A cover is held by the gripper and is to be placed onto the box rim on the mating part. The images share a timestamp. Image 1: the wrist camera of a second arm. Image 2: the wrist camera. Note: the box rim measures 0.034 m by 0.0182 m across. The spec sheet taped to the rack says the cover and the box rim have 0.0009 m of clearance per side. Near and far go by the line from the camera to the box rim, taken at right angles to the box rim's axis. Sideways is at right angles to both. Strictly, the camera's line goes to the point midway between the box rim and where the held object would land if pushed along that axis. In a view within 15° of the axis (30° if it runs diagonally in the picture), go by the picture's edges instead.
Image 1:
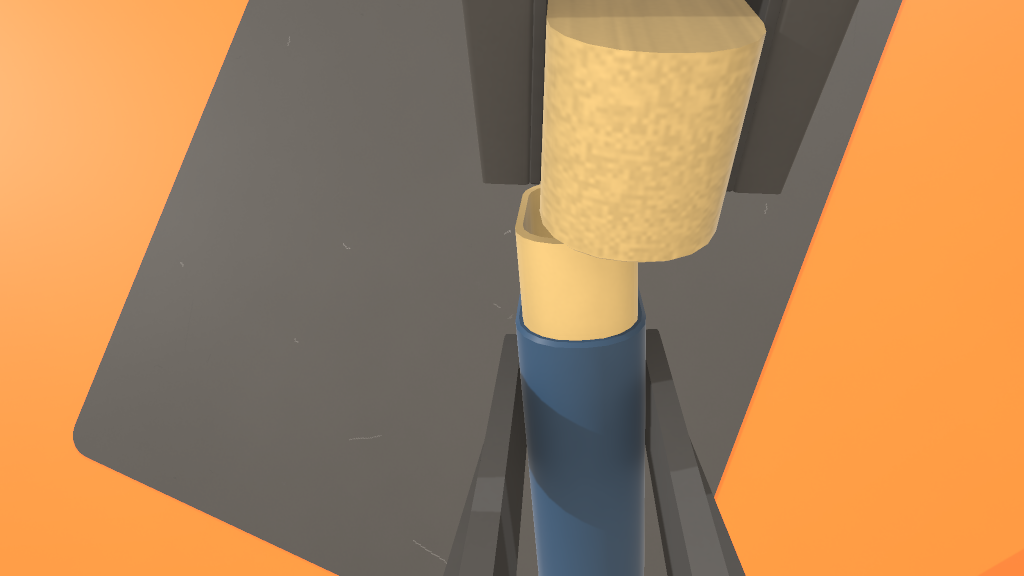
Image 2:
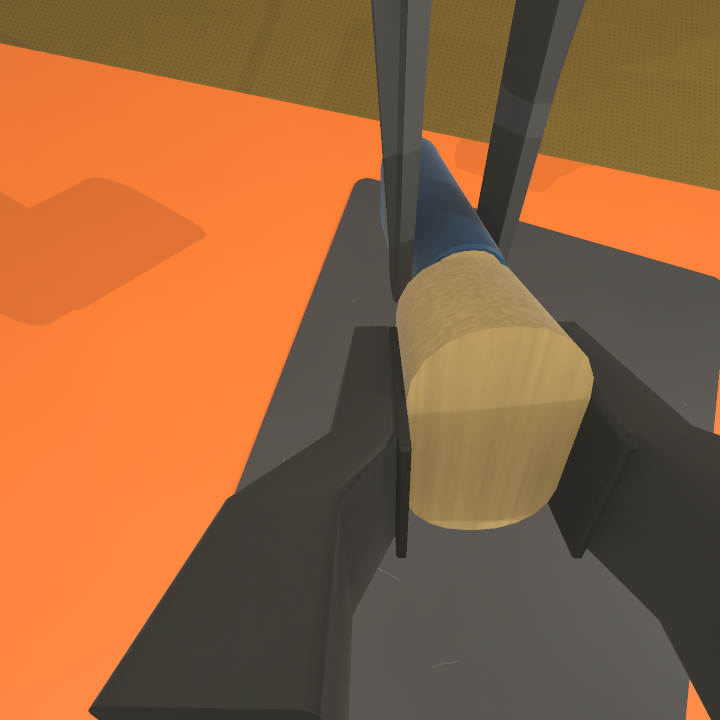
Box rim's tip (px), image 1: (575, 206)
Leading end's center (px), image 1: (622, 183)
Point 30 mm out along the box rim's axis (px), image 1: (566, 1)
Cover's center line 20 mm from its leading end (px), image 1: (640, 42)
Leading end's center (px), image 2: (454, 354)
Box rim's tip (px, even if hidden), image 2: (474, 355)
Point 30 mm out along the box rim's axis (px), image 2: (527, 484)
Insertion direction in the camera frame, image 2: [-0.09, -0.73, 0.67]
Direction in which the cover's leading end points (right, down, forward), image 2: [0.02, -0.55, 0.84]
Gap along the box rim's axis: 5.2 mm
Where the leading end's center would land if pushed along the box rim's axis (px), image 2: (448, 335)
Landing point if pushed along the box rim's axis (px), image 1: (622, 217)

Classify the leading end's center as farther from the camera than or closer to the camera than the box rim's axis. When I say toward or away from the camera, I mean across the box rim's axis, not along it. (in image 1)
Closer

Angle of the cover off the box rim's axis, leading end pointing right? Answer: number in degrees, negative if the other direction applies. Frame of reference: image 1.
-6

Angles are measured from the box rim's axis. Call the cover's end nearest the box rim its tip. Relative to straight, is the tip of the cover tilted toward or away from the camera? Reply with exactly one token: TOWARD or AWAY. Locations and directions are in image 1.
AWAY

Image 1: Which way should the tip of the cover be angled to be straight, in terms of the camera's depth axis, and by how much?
Toward the camera, 14°

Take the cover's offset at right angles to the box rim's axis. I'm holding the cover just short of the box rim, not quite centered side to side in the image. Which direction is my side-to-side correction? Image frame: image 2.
Rightward.

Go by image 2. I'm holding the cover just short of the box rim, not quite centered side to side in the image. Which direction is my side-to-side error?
Leftward.
